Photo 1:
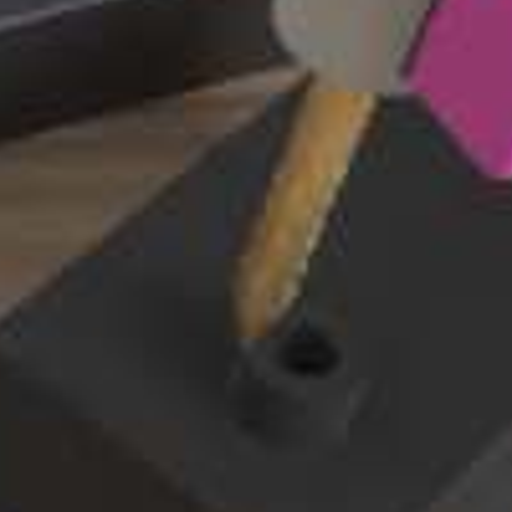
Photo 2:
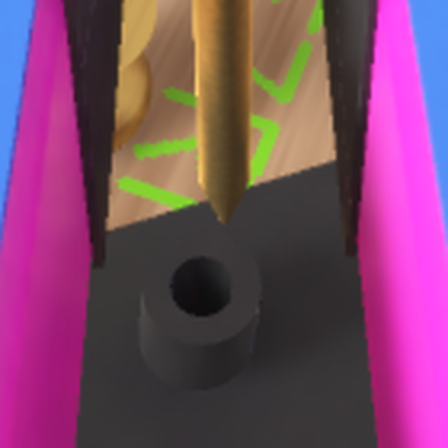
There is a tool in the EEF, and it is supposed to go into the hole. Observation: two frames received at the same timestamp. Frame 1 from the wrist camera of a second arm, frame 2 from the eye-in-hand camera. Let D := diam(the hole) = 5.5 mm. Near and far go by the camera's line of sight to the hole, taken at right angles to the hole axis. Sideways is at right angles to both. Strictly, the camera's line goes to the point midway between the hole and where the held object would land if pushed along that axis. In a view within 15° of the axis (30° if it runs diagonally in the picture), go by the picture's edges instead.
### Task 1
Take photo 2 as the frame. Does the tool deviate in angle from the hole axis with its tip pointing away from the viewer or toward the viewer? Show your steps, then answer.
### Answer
Tip at (225, 221)
20 mm back along its center line: (223, 77)
If it were straight, that would be at (243, 72)
The difference has a component of 6.0 px toward the viewer
At about 9.94 px/mm, that's 6.0 / 9.94 = 0.6 mm
Its rear end leans asin(0.6 / 20) = 2° that way, so its tip points away from the viewer
Final answer: away
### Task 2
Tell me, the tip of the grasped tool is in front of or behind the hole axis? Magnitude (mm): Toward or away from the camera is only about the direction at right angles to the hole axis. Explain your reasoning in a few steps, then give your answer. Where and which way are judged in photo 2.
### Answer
Photo 2: tip at (225, 221), hole at (202, 286)
Photo 1: tip at (241, 344), hole at (305, 350)
Let g be the gap along the axis, d the offset away from photo 2's camera, and s the offset to the right in photo 2
s ≈ 1.3 mm
In photo 2 it looks 5.4 mm out along the axis: 0.52 g + 0.85 d - 0.01 s = 5.4
In photo 1 it looks -1.0 mm out along the axis: 0.66 g - 0.49 d + 0.57 s = -1.0
Solving: g = 1.4 mm, d = 5.5 mm
Final answer: behind, 5.5 mm
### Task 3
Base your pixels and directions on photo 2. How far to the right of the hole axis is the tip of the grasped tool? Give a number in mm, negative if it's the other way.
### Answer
1.3
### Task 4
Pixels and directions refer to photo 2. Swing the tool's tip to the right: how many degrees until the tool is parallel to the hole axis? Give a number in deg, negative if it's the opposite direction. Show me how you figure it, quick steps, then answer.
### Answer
Tip at (225, 221)
20 mm back along its center line: (223, 77)
If it were straight, that would be at (243, 72)
The difference has a component of 18.7 px to the left
At about 12.34 px/mm, that's 18.7 / 12.34 = 1.5 mm
Its rear end leans asin(1.5 / 20) = 4° that way, so its tip points to the right
Final answer: -4
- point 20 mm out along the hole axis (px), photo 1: (357, 183)
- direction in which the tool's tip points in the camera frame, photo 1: [-0.03, 0.62, 0.79]
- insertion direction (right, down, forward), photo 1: [0.02, 0.67, 0.74]
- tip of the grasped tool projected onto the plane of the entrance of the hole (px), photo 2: (223, 230)
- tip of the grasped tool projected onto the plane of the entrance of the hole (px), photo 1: (238, 354)
